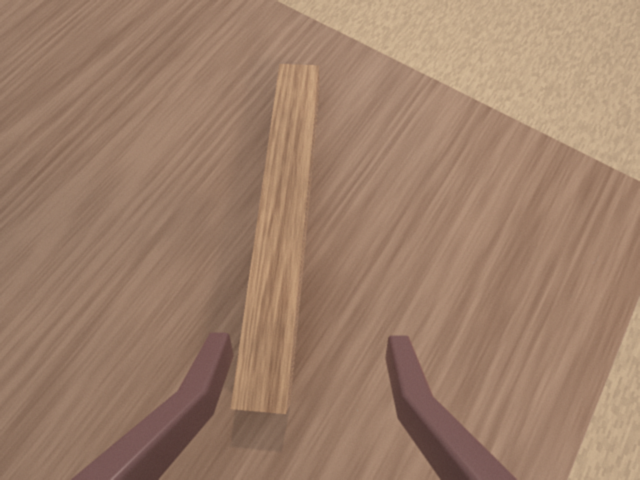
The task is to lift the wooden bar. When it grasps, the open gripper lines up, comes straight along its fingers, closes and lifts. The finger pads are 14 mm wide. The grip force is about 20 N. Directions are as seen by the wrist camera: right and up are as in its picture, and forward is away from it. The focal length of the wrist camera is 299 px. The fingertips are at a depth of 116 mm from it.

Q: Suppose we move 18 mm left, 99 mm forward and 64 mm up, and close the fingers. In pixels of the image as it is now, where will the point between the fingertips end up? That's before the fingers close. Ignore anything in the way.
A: (288, 208)

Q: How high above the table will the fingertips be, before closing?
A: 11 mm

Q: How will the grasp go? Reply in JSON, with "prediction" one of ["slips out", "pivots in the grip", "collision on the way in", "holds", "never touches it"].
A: {"prediction": "holds"}

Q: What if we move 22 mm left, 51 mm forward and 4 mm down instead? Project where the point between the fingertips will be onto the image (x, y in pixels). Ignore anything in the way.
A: (273, 321)

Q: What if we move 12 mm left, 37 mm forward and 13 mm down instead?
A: (288, 345)

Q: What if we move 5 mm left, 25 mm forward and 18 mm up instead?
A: (300, 288)

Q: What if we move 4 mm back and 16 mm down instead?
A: (308, 393)
